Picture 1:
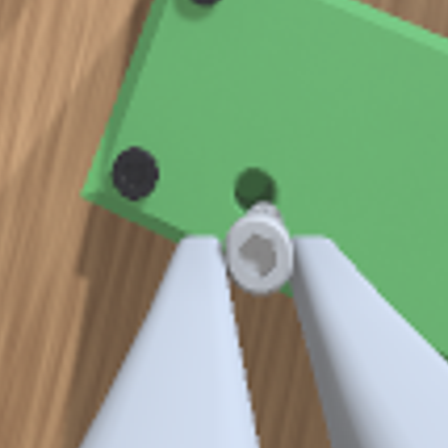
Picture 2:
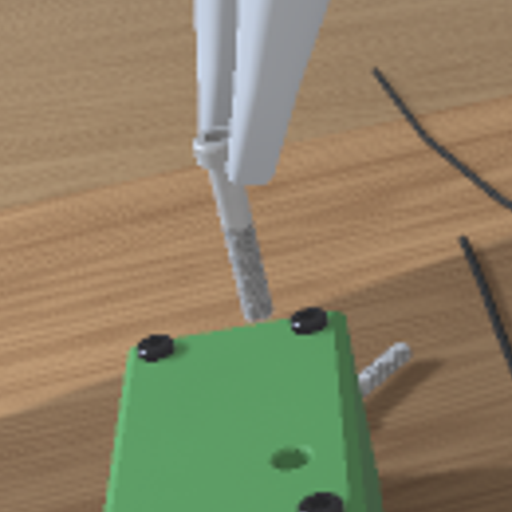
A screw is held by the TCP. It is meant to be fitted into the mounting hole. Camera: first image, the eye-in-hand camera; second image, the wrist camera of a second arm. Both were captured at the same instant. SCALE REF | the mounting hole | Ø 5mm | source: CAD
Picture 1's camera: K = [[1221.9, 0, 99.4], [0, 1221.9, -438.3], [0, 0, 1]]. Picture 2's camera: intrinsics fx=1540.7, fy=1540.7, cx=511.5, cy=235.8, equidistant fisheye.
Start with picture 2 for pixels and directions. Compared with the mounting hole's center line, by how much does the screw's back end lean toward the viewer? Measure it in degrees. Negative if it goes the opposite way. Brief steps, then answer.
If it were straight, the screw would be seen about 63° from end-on
It's seen about 58° from end-on
Its back end leans 63 - 58 = 5° toward the viewer, so its tip points away from the viewer
Final answer: 5
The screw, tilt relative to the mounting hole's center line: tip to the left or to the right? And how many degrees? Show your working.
Tip at (259, 313)
20 mm back along its center line: (226, 177)
If it were straight, that would be at (227, 170)
The difference has a component of 2.0 px to the left
At about 8.21 px/mm, that's 2.0 / 8.21 = 0.2 mm
Its back end leans asin(0.2 / 20) = 1° that way, so its tip points to the right
Final answer: Right, 1°
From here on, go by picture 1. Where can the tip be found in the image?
(265, 222)
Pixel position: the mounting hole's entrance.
(254, 194)
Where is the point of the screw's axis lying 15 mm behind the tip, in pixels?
(261, 240)
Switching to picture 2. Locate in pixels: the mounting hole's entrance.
(291, 457)
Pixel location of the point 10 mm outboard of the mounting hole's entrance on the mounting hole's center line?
(276, 394)
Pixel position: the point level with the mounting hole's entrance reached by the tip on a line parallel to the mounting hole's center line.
(292, 457)
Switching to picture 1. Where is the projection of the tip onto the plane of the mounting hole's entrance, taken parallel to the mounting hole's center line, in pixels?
(254, 195)
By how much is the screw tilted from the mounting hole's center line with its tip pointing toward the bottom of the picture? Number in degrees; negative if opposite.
2
